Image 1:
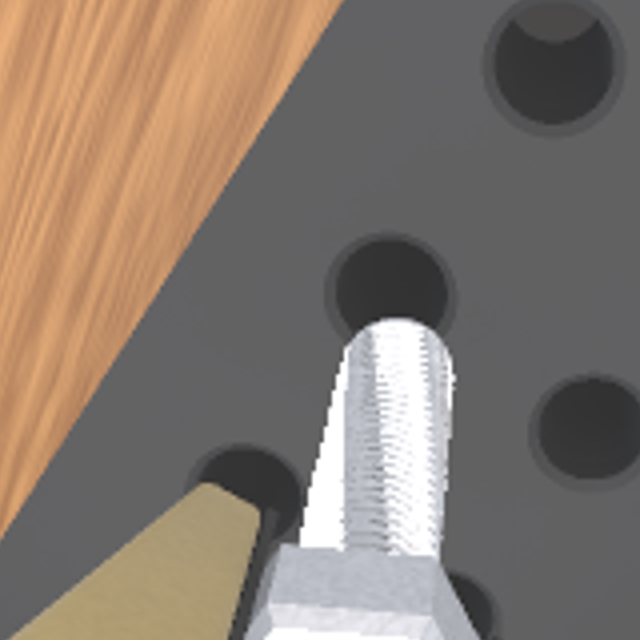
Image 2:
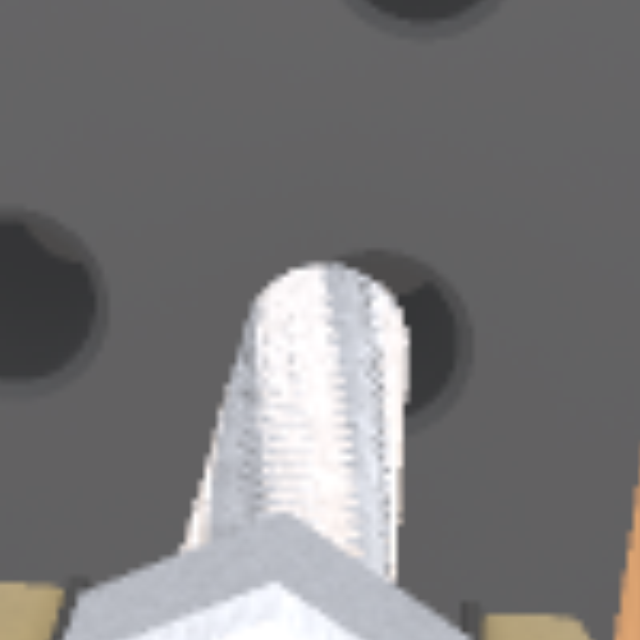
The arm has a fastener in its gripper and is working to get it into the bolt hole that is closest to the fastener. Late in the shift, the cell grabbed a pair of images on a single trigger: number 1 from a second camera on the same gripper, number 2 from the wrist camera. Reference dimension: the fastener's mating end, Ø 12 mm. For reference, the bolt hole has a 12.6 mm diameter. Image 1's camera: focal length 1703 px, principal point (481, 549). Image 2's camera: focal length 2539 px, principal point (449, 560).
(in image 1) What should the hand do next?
Swing the fastener's back end 3 degrees away from the camera, pivoting on its tip. Move the fastener 2.6 mm left and 3.8 mm toward the camera. Then push it straight in.
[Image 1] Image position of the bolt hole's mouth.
(390, 297)
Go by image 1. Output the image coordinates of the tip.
(398, 369)
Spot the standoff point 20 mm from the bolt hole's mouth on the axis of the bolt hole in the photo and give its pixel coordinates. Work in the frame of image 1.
(373, 363)
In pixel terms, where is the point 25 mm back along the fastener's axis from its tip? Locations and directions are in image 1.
(384, 458)
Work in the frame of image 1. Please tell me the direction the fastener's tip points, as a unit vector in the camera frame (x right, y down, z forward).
[0.01, -0.43, 0.90]
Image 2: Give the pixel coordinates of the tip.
(325, 340)
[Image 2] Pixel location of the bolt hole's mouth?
(376, 347)
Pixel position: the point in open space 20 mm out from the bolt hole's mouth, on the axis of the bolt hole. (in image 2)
(371, 416)
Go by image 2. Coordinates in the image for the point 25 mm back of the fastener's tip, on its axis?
(307, 453)
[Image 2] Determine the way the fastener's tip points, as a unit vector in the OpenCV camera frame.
[0.00, -0.36, 0.93]
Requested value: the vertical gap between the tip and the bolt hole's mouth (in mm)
10.4
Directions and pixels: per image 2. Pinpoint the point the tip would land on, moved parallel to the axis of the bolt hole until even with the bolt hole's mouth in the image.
(330, 308)
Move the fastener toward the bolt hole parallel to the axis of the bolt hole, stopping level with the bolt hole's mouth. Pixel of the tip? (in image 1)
(405, 334)
